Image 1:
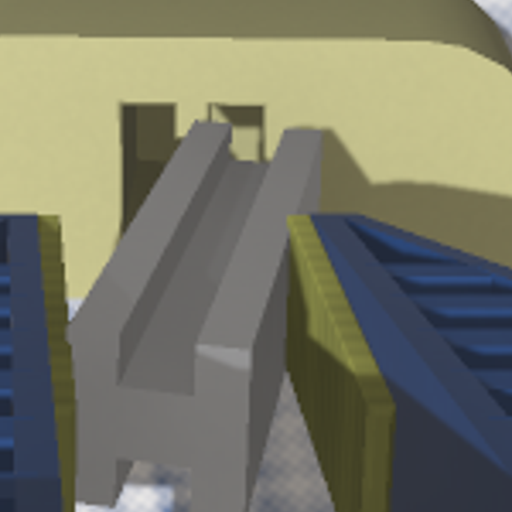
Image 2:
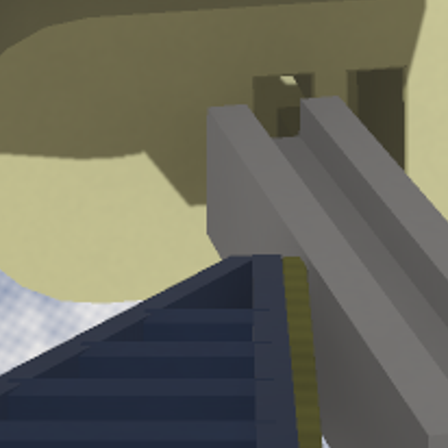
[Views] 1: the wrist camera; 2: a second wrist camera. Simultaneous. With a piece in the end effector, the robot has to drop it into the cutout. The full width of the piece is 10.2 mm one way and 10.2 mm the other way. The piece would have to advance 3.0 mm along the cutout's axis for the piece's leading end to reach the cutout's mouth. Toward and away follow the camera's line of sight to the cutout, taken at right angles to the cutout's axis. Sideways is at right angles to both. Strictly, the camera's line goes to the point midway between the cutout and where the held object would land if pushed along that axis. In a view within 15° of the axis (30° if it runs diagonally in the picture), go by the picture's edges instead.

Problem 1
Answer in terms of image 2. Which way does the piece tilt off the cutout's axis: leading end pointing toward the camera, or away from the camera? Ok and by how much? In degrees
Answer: Toward, 6.5°
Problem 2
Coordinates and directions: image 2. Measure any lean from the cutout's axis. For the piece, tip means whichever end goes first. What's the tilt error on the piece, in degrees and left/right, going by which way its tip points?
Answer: 4.7° left
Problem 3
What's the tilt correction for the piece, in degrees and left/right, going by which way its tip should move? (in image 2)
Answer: 4.7° right
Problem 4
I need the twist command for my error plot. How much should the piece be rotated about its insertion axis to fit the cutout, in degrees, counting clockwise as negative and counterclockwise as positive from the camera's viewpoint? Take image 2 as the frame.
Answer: 1.7°
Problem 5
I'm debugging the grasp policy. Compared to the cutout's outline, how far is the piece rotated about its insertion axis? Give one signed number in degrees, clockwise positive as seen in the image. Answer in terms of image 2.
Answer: 1.7°
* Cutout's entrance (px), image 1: [192, 172]
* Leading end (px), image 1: [255, 186]
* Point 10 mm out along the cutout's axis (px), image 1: [188, 218]
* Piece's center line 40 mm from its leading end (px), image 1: [171, 387]
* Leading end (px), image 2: [272, 164]
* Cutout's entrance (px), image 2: [331, 145]
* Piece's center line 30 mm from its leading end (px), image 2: [411, 361]
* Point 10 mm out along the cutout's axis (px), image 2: [358, 191]
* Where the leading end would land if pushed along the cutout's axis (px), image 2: [265, 151]
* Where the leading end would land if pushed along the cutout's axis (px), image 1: [255, 173]
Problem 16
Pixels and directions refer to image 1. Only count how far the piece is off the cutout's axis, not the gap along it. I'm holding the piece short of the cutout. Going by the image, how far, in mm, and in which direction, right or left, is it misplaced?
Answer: 5 mm, right
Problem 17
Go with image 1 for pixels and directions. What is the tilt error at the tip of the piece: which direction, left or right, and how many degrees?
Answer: Right, 7.2°
